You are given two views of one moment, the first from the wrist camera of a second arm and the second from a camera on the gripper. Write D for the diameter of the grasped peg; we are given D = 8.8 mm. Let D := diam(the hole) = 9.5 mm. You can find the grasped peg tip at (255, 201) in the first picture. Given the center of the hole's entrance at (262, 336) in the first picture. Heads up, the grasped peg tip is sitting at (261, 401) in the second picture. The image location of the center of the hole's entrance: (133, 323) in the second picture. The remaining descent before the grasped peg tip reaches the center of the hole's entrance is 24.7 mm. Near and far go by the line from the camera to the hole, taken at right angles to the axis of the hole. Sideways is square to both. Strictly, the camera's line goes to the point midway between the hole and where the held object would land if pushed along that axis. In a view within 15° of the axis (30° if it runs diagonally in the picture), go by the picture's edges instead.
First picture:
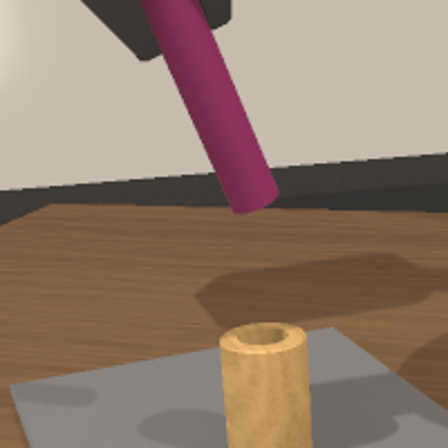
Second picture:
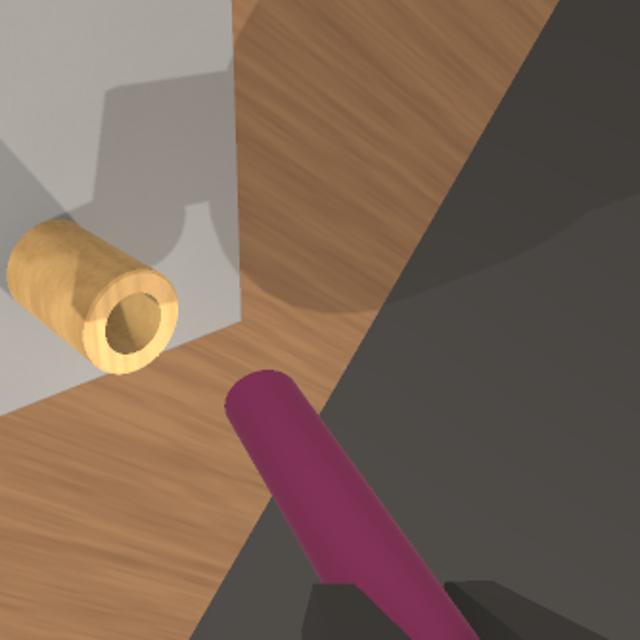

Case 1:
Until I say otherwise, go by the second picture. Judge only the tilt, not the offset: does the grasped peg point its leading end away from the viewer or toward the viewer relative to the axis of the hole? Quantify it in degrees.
12.7 deg away

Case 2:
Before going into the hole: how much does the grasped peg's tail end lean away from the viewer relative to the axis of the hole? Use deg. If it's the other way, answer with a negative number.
-12.7

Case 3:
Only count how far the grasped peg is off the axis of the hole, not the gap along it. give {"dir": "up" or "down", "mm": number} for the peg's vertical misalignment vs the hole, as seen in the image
{"dir": "up", "mm": 1.0}

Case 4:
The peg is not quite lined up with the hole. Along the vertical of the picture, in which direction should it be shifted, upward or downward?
Downward

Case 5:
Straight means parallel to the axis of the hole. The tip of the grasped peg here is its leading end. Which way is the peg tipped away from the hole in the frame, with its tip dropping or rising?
rising

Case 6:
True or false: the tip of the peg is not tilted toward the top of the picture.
False
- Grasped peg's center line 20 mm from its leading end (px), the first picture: (209, 95)
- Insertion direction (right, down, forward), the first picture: [0.06, 0.92, 0.39]
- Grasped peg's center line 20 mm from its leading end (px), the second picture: (341, 525)
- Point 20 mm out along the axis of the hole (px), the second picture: (230, 390)
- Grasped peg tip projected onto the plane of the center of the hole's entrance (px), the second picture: (136, 316)
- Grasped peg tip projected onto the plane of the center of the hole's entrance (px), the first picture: (264, 334)
